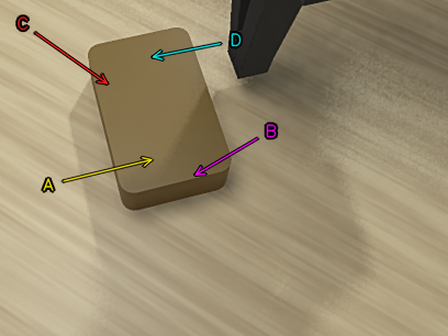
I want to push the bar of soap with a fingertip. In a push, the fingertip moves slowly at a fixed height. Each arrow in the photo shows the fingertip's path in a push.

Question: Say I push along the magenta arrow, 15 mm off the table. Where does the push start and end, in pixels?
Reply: From [257, 138] to [195, 174]

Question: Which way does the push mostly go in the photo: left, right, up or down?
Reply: left

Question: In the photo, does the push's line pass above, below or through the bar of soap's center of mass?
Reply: Below it

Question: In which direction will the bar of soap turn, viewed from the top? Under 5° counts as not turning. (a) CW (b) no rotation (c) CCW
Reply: a
